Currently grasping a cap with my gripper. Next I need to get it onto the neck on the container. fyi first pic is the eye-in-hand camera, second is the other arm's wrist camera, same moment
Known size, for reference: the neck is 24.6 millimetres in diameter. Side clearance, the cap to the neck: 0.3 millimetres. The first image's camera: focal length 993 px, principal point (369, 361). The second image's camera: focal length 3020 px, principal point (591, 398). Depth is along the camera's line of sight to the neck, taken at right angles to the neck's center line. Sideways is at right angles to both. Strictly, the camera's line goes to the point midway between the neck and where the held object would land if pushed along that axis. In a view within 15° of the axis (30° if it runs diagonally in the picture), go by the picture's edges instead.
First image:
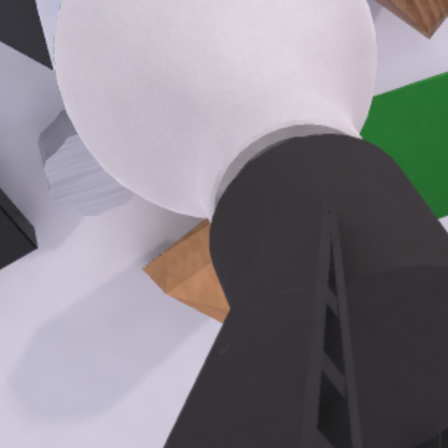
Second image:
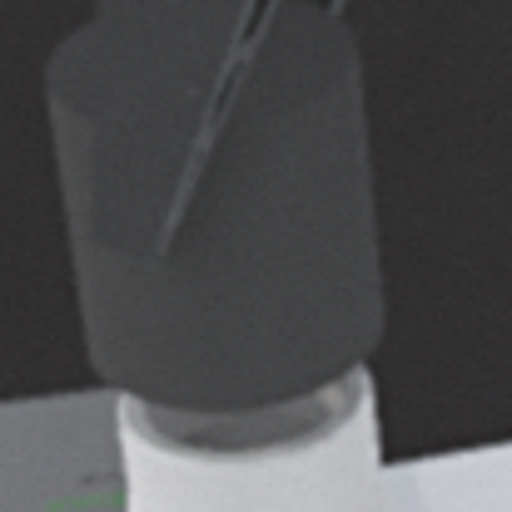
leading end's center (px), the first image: (312, 229)
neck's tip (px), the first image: (297, 202)
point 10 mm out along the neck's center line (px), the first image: (319, 240)
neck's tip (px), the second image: (244, 394)
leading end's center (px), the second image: (236, 333)
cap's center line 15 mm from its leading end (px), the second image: (219, 199)
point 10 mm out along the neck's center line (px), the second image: (233, 308)
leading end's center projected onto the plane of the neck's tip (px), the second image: (244, 394)
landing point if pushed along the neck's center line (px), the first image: (297, 202)
